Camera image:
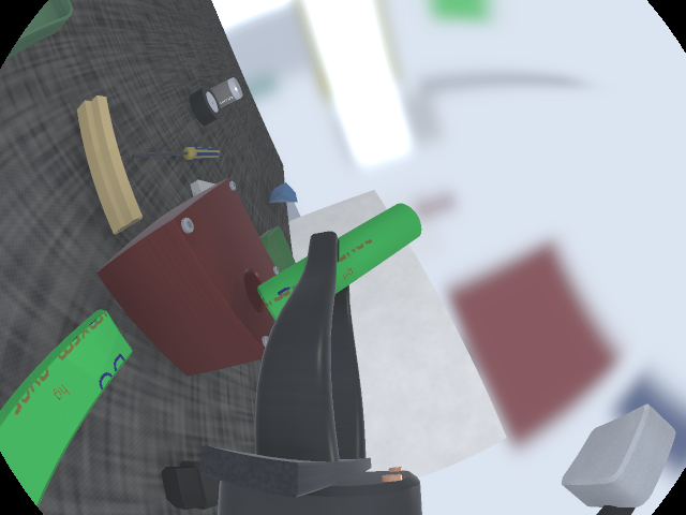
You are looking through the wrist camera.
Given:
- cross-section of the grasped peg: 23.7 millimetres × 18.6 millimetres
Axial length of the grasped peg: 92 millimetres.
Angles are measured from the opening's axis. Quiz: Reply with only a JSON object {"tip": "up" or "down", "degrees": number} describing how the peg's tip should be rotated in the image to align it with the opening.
{"tip": "up", "degrees": 12}
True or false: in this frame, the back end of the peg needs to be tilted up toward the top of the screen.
False
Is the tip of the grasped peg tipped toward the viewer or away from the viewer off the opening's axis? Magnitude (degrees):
20° toward
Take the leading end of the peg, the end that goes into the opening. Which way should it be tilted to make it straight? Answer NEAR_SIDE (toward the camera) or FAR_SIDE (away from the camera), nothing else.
FAR_SIDE
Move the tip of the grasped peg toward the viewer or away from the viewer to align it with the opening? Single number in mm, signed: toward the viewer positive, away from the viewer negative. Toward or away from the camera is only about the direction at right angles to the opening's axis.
-16.0
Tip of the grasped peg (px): [268, 308]
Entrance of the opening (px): [257, 291]
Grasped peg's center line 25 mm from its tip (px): [311, 281]
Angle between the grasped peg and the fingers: 125°
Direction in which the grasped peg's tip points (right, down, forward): [-0.80, 0.51, -0.33]
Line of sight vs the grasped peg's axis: 88°
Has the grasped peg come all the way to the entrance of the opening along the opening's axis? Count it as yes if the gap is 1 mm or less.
No
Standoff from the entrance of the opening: 9.6 mm
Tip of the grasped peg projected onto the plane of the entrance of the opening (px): [252, 314]
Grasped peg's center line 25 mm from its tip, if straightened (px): [316, 292]
